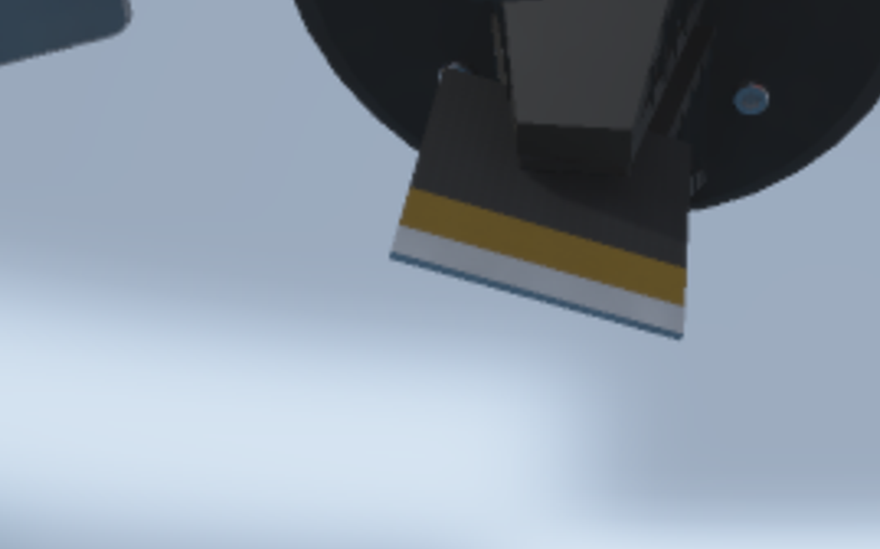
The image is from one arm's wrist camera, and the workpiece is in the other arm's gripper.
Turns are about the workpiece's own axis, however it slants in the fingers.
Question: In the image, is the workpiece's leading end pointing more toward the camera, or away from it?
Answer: toward
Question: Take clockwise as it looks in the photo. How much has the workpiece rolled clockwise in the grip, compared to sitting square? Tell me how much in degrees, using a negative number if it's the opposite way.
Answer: 17
